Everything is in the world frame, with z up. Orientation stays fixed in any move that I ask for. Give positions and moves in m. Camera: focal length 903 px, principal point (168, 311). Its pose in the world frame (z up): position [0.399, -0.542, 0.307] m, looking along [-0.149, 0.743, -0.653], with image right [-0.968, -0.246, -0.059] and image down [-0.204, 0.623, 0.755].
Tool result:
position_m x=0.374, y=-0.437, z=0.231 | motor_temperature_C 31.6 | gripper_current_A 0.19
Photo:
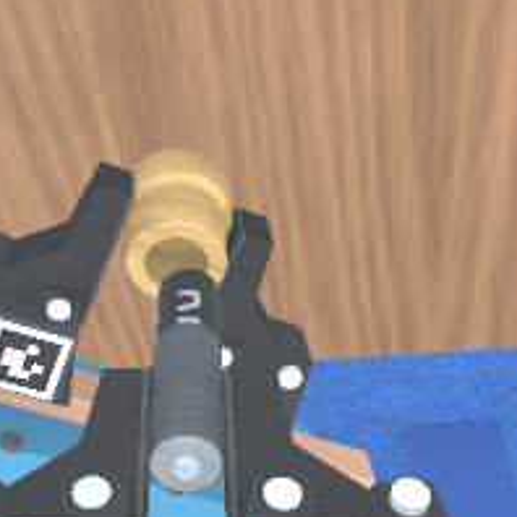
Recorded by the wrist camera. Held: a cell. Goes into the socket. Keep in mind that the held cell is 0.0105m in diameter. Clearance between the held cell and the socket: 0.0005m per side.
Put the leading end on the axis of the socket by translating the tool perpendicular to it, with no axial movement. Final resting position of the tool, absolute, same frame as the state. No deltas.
x=0.376, y=-0.437, z=0.231
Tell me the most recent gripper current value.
0.19 A
